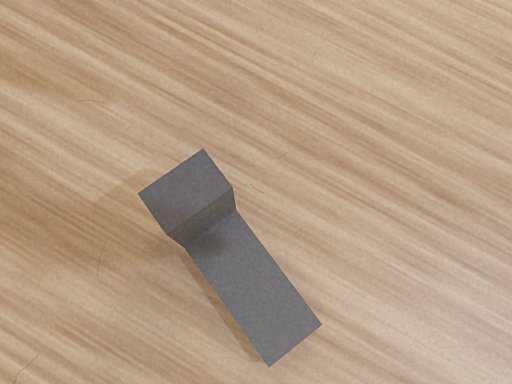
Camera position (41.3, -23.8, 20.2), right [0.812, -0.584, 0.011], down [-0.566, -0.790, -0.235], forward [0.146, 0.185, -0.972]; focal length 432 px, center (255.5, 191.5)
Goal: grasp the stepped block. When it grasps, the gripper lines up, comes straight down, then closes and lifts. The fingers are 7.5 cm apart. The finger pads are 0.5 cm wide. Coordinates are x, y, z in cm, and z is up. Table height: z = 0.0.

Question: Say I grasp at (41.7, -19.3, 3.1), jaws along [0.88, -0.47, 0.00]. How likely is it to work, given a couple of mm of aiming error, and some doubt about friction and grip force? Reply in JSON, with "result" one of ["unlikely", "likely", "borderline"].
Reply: {"result": "borderline"}
